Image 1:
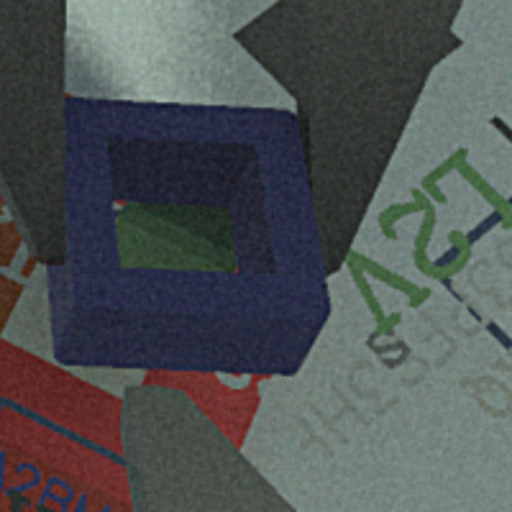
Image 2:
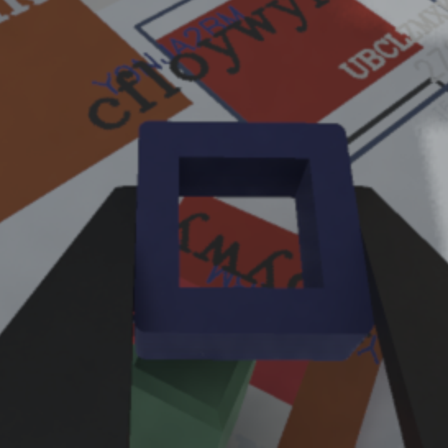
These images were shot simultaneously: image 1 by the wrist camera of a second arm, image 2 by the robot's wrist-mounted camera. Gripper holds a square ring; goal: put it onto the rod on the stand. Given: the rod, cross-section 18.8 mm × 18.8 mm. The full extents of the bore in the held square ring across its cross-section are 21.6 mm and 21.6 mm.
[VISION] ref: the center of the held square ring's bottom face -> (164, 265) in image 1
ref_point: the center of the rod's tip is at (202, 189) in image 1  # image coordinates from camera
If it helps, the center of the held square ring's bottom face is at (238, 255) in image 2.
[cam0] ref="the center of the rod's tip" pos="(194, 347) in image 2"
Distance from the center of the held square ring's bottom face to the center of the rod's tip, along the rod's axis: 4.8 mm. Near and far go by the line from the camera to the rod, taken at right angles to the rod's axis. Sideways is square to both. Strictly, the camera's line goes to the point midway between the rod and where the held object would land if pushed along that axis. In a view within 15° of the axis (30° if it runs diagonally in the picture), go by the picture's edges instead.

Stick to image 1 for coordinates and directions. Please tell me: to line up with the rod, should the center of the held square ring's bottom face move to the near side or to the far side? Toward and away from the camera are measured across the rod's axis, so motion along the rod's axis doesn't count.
Far side

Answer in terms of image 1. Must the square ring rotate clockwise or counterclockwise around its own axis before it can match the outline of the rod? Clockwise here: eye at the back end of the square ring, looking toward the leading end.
Clockwise

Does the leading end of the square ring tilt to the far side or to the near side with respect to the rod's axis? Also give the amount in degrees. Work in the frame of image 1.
Near side, 10 degrees
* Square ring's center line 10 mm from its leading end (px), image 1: (180, 227)
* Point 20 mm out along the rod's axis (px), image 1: (233, 131)
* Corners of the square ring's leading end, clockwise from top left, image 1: (37, 159), (266, 171), (300, 377), (53, 366)
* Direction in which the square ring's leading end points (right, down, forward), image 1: [-0.08, 0.61, 0.78]
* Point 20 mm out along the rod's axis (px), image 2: (205, 288)
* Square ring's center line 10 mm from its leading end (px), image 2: (244, 233)
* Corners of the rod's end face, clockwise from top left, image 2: (173, 291), (252, 329), (217, 410), (133, 366)
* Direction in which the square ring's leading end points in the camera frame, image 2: [-0.02, 0.57, 0.82]
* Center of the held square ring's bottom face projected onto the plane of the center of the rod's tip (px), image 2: (234, 269)
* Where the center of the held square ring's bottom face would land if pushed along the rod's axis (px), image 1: (157, 277)

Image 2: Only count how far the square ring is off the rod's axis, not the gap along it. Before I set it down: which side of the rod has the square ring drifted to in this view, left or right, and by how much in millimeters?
Right, 4.0 millimeters

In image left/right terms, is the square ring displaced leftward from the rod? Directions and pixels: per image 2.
No

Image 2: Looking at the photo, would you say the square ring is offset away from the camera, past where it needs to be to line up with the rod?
Yes
